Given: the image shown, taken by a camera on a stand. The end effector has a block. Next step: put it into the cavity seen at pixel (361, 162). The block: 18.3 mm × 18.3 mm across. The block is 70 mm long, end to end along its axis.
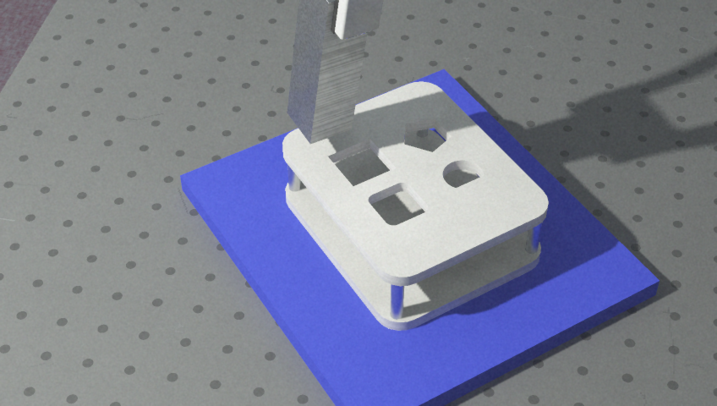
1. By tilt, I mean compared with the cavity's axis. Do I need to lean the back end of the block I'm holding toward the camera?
No.
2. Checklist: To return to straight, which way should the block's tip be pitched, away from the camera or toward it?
The tip should be pitched 4° toward the camera.
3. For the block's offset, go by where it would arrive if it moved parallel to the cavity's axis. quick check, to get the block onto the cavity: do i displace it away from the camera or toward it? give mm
toward the camera, 10.2 mm
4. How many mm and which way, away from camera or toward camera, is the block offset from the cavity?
10.2 mm away from the camera.
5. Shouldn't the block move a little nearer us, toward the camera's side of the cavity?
Yes
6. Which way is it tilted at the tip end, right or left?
left
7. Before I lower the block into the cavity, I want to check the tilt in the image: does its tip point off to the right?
No
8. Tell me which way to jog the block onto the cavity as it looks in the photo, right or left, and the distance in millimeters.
Right, 16.2 millimeters
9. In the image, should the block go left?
No
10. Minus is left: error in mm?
-16.2 mm
